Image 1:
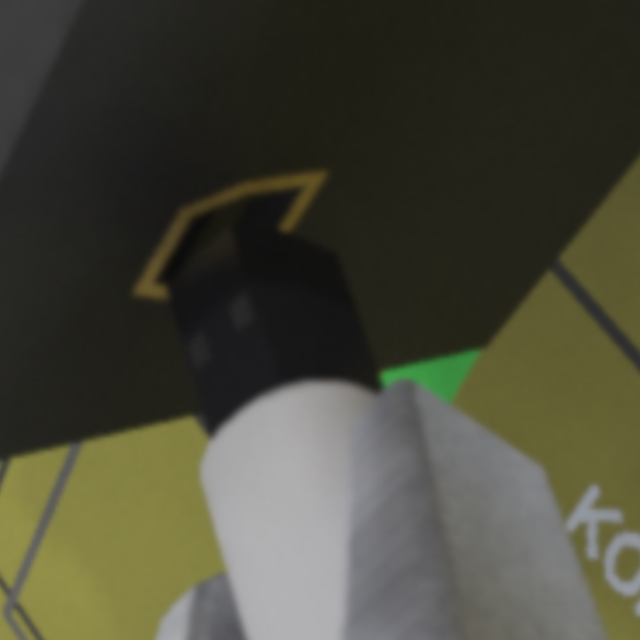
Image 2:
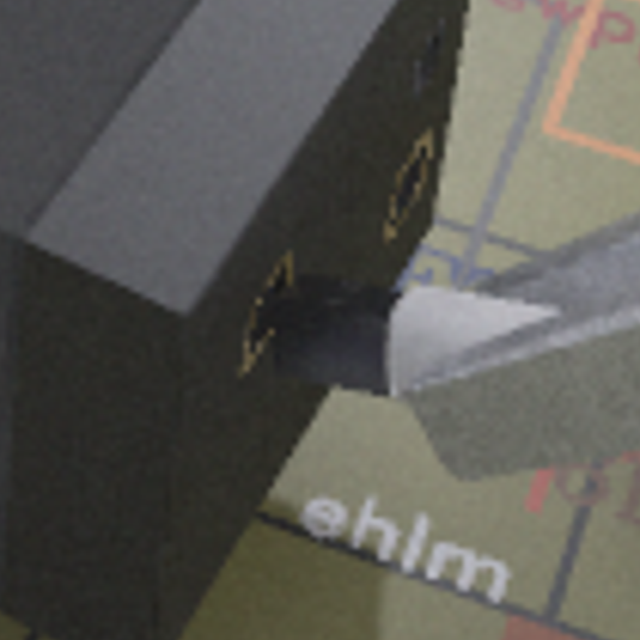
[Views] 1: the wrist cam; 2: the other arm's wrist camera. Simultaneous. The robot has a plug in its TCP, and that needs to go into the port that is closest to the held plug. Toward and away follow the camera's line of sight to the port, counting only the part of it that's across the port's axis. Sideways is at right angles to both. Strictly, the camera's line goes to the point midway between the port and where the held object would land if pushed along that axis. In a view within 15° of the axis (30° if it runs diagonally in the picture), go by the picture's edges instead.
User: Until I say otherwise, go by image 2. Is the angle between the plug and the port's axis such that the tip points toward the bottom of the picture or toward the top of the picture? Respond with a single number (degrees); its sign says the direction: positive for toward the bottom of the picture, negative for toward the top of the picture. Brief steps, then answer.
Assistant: Tip at (289, 319)
10 mm back along its center line: (387, 339)
If it were straight, that would be at (387, 365)
The difference has a component of 24.1 px toward the top of the picture
At about 11.03 px/mm, that's 24.1 / 11.03 = 2.2 mm
Its tail end leans asin(2.2 / 10) = 13° that way, so its tip points toward the bottom of the picture
Final answer: 13

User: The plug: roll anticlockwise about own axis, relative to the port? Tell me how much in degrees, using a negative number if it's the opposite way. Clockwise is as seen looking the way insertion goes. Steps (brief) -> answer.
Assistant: Across its tip, its midline runs from (286, 283) to (291, 356)
Matched to the port, that would run from (281, 290) to (297, 349)
So it's rolled about 18° clockwise
Final answer: -18

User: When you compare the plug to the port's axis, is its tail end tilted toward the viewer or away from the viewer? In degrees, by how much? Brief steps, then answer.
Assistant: If it were straight, the plug would be seen about 77° from end-on
It's seen about 65° from end-on
Its tail end leans 77 - 65 = 12° toward the viewer, so its tip points away from the viewer
Final answer: 12° toward

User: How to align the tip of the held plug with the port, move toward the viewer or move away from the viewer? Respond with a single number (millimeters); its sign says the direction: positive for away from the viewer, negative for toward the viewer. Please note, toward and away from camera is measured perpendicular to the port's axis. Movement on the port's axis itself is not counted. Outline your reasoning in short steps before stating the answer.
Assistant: Image 2: tip at (289, 319), port at (268, 308)
Image 1: tip at (243, 272), port at (225, 240)
Let g be the gap along the axis, d the offset away from image 2's camera, and s the offset downward in image 2
s ≈ 0.1 mm
In image 2 it looks 2.2 mm out along the axis: 0.97 g + 0.22 d = 2.2
In image 1 it looks -0.1 mm across the axis (right is positive): 1.0 d - 0.07 s = -0.1
Solving: g = 2.3 mm, d = -0.1 mm
Final answer: 0.1

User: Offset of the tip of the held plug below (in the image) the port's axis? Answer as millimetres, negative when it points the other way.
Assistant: 0.1

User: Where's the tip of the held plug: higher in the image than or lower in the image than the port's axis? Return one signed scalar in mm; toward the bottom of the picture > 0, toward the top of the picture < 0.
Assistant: 0.1
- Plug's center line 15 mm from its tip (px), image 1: (312, 486)
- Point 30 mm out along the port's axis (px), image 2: (569, 449)
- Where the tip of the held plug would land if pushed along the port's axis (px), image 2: (267, 309)
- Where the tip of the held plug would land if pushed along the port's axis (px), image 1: (224, 242)
